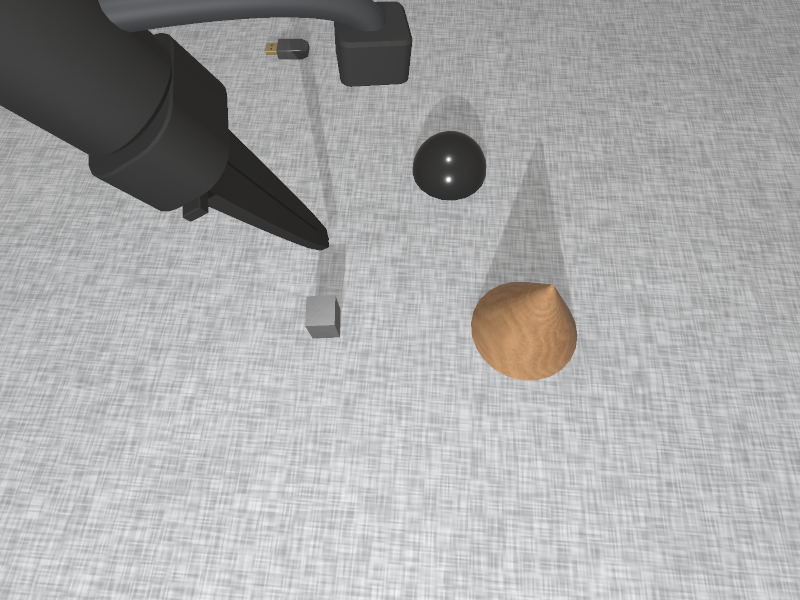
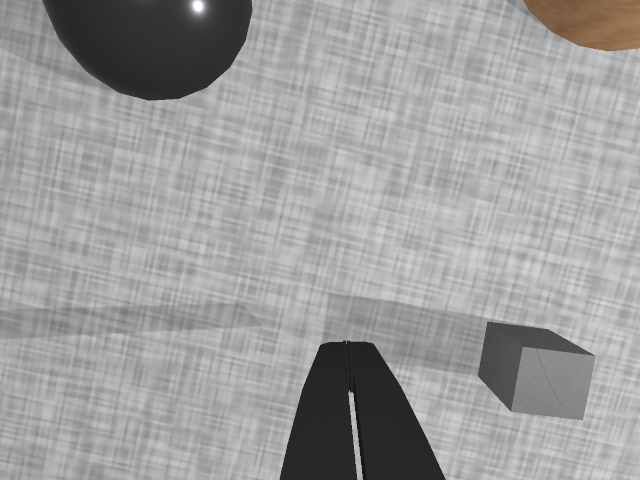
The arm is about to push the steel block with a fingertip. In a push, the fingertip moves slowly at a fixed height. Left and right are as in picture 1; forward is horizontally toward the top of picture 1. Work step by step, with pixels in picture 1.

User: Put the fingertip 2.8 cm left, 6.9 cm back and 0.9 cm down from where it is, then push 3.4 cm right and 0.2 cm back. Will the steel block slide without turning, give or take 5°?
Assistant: Center of mass: (323, 317)
Path: (281, 329) to (328, 332)
Looking along the push, its line passes 0.9 cm right of the center of mass.
Pushing on the right turns it counterclockwise.
Answer: No
